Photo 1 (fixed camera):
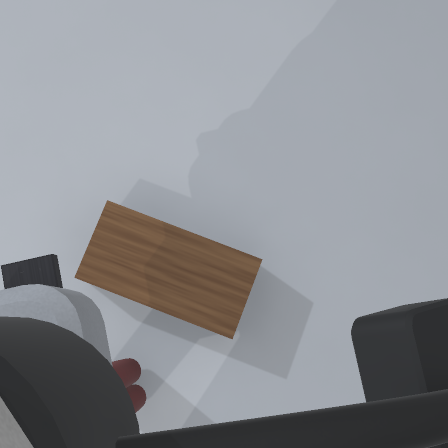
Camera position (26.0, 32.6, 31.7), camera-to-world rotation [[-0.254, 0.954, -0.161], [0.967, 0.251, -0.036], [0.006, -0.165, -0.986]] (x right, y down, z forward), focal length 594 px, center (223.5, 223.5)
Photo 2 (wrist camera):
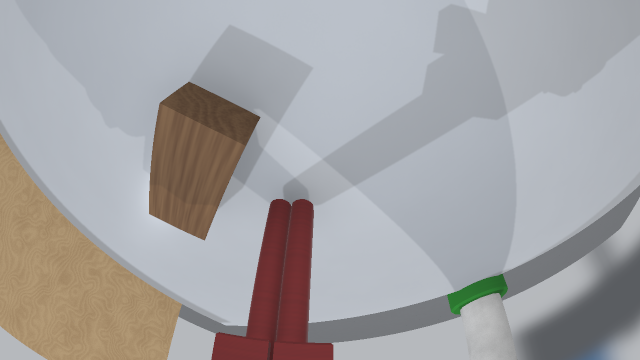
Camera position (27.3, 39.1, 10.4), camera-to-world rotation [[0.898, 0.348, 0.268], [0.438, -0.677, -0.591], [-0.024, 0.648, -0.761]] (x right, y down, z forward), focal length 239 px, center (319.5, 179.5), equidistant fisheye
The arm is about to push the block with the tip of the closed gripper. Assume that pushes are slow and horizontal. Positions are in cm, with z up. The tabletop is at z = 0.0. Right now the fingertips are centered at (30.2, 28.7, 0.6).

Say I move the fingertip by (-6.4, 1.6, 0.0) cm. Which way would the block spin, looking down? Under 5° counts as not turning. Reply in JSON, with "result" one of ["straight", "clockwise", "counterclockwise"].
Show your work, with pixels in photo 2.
The push goes from (292, 207) to (196, 149).
In photo 2, it goes mostly left.
The center of mass is at (193, 171). Projected to the push's height, it's at (198, 163).
The push's line passes above the center of mass.
Pushing left, above the center of mass, turns it counterclockwise.
Answer: {"result": "counterclockwise"}
